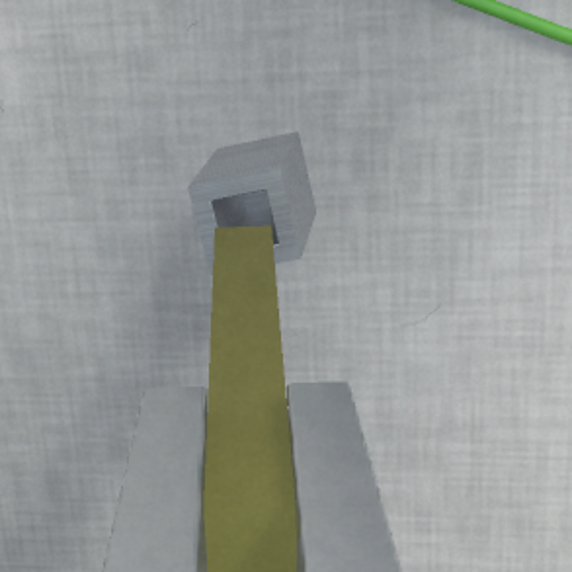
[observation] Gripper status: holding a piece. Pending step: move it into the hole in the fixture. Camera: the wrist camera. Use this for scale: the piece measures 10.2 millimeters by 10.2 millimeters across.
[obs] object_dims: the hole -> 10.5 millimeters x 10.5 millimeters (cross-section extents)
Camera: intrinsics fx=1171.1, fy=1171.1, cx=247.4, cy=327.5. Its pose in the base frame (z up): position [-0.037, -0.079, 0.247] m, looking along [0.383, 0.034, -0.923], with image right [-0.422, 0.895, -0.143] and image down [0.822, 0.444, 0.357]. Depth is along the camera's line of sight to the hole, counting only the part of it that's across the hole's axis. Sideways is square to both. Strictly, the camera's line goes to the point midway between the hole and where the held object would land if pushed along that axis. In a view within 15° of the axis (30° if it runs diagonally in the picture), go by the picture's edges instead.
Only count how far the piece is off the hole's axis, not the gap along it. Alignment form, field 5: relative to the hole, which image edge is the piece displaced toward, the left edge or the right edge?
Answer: Right edge

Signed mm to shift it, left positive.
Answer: 2.4 mm

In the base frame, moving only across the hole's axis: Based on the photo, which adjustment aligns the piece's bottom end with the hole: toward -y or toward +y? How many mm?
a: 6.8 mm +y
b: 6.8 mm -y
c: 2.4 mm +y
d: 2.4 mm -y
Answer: d

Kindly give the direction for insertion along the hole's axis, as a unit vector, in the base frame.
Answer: [0.00, 0.00, -1.00]

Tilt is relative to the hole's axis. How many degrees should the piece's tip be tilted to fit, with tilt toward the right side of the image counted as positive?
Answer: 10°

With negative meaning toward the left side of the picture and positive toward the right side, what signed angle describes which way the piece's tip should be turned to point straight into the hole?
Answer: +10°

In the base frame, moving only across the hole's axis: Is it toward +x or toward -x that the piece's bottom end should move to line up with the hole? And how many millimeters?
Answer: 2.3 mm -x

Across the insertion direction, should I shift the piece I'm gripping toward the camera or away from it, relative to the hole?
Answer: I should shift it toward the camera.

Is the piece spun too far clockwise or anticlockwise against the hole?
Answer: clockwise

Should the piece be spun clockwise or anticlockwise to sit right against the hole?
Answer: anticlockwise
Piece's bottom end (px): (244, 253)
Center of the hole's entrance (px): (244, 223)
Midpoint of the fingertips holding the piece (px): (249, 451)
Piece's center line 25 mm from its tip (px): (245, 310)
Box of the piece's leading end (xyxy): [214, 225, 272, 280]
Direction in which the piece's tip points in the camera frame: [-0.01, -0.43, 0.90]
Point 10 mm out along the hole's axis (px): (236, 238)
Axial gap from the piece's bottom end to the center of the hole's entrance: 8.6 mm
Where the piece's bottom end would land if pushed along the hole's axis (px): (250, 239)
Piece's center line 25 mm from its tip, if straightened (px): (221, 299)
